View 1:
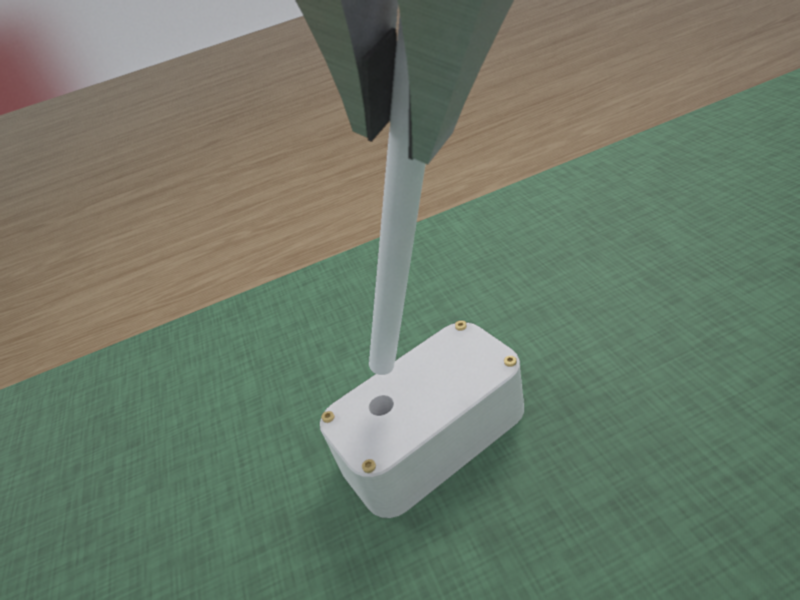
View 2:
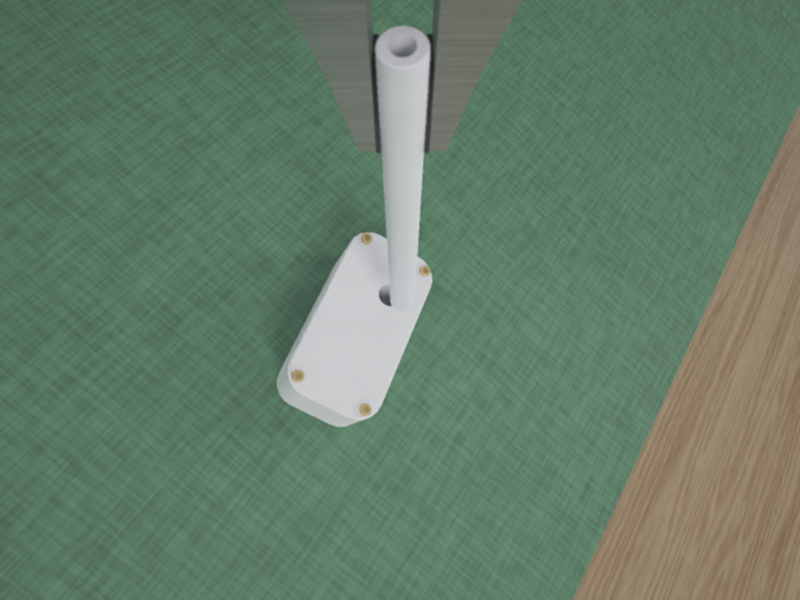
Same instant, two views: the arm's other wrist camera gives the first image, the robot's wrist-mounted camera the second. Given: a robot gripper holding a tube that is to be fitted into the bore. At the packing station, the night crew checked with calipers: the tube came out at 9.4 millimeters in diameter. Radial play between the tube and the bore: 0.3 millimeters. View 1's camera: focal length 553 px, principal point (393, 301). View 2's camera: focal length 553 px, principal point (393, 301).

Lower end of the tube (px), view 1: (381, 364)
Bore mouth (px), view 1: (381, 405)
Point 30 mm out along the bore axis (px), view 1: (361, 351)
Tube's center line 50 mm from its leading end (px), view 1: (392, 276)
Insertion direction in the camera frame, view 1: [0.21, 0.75, 0.63]
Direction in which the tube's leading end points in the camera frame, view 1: [-0.08, 0.62, 0.78]
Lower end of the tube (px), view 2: (402, 300)
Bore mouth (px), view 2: (389, 295)
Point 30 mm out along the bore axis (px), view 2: (415, 271)
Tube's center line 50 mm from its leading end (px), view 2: (402, 246)
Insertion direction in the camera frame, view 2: [-0.34, 0.30, 0.89]
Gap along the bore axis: 15.9 mm
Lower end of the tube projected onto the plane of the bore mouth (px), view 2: (389, 311)
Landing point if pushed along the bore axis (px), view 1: (391, 391)

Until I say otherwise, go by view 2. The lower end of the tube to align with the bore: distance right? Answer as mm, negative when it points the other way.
0.1

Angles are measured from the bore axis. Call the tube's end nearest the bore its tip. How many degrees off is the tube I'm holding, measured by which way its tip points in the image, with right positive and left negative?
20.4°

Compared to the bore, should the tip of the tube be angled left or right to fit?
Left.

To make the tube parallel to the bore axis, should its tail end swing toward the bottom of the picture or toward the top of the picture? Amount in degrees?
Down, 1.0°

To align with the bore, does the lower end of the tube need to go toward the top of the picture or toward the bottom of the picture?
Up

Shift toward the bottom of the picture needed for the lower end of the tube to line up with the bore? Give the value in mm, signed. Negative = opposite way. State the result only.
-7.2

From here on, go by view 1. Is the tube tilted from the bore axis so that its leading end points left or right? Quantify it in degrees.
Left, 13.0°

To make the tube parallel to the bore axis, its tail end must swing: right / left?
Left
